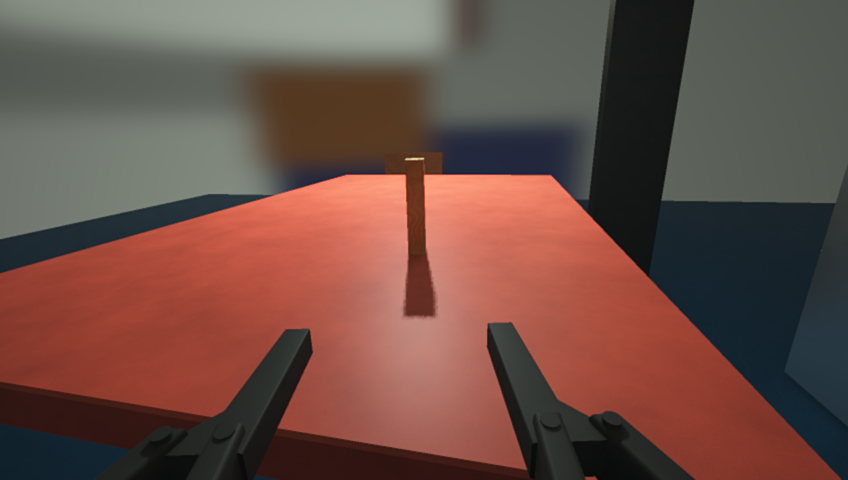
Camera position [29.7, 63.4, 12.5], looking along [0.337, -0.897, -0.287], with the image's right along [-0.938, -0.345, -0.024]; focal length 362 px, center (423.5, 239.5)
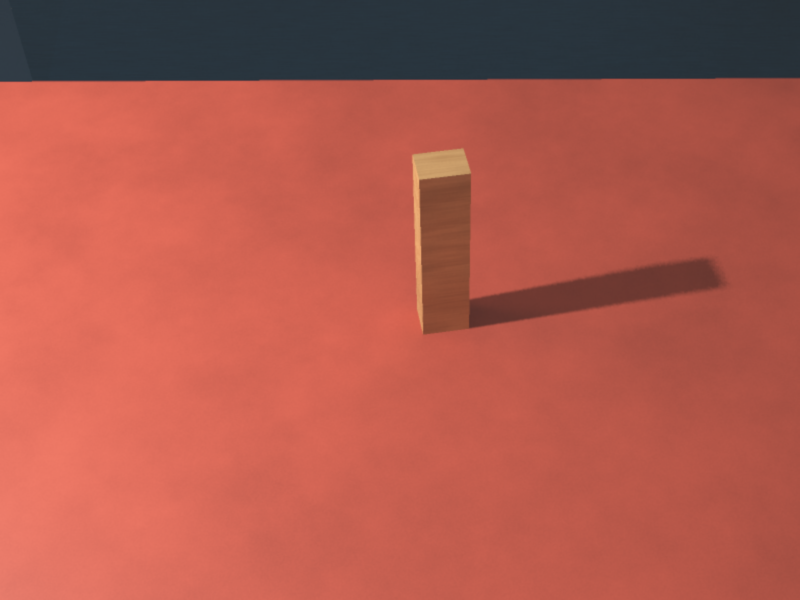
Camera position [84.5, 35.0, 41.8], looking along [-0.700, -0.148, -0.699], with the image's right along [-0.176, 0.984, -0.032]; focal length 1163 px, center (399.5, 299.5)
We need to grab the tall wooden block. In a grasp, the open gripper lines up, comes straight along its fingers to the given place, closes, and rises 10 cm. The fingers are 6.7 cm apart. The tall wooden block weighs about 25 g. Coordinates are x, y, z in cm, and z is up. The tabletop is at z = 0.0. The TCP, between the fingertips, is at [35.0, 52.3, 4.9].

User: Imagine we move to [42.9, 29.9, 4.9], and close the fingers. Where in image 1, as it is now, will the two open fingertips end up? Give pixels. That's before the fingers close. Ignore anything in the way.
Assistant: [384, 210] and [450, 208]

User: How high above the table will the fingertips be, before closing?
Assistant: 4.9 cm

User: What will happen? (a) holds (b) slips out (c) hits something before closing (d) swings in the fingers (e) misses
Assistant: e
